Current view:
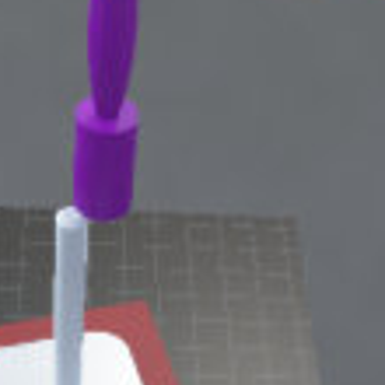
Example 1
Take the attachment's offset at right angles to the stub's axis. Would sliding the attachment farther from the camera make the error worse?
Yes
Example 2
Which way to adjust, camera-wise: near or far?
Near.
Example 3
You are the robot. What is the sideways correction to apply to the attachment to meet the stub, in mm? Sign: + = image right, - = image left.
-6.0 mm
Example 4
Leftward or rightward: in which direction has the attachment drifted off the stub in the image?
Rightward
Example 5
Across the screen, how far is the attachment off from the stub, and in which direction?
6.0 mm to the right
